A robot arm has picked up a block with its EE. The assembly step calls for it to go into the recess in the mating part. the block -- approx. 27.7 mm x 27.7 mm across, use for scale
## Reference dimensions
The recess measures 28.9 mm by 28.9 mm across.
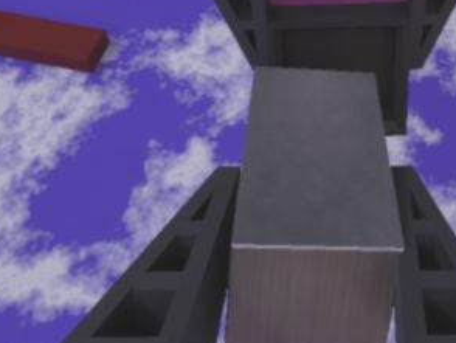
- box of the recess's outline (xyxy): [281, 32, 397, 129]
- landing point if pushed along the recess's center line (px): x=310, y=83
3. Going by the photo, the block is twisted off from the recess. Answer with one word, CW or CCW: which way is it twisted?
CW
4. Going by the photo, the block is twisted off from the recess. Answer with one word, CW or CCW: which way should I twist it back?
CCW
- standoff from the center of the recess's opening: 14 mm
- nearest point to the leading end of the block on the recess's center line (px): x=341, y=117
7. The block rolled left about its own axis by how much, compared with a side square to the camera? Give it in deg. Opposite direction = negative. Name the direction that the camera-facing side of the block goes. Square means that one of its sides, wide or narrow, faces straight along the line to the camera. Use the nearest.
-6
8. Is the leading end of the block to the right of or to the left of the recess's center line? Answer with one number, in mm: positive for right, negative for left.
-8
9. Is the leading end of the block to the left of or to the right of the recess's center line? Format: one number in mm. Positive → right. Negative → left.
-8
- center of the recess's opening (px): x=339, y=82
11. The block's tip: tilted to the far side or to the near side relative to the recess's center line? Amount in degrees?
far side, 1°
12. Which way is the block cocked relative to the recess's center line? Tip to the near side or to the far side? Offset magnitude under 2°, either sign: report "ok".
ok
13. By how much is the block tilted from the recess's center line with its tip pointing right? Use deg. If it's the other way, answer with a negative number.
-1
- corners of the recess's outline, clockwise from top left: x=281, y=35, x=397, y=32, x=394, y=125, x=285, y=129
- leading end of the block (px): x=309, y=119
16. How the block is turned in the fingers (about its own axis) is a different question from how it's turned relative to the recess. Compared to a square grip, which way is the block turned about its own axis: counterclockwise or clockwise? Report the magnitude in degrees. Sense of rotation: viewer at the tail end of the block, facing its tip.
clockwise, 7°
